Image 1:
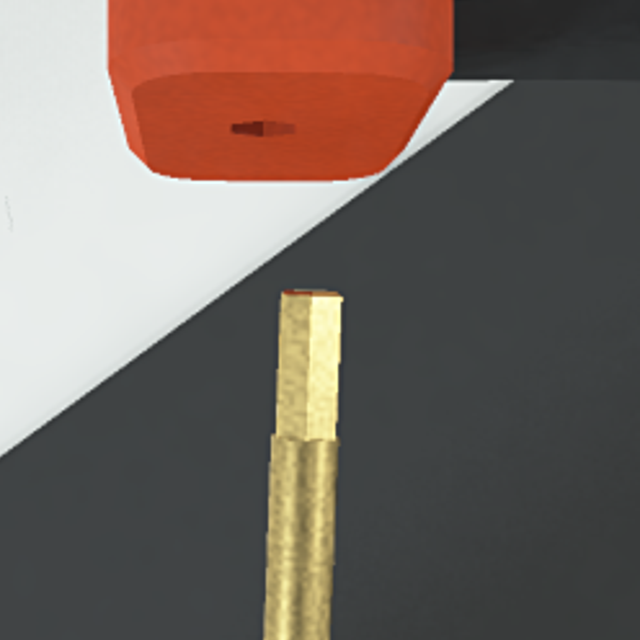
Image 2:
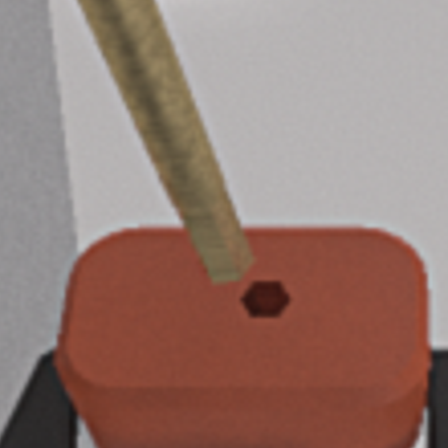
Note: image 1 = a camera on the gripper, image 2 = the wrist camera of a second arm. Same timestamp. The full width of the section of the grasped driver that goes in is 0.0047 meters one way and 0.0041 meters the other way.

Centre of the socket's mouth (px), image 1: [264, 129]
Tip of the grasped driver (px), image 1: [311, 290]
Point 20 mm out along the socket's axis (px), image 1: [263, 429]
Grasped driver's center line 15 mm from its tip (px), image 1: [302, 507]
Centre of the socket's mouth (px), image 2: [265, 299]
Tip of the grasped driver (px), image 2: [228, 265]
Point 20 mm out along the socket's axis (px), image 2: [246, 163]
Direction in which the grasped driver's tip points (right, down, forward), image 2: [0.14, 0.54, 0.83]
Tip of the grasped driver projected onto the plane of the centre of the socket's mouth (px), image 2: [240, 328]
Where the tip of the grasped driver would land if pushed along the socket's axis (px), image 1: [311, 136]
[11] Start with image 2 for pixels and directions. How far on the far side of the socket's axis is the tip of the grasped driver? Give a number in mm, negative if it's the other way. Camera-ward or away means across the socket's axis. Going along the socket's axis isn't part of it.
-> -2.8
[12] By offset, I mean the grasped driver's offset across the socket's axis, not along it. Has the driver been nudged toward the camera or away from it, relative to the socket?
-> Toward it
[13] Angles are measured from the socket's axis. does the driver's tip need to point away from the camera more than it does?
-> yes
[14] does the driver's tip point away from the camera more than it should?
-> no
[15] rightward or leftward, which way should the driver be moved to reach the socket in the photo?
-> rightward
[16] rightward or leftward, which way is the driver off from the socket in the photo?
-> leftward
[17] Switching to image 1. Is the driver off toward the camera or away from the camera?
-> away from the camera
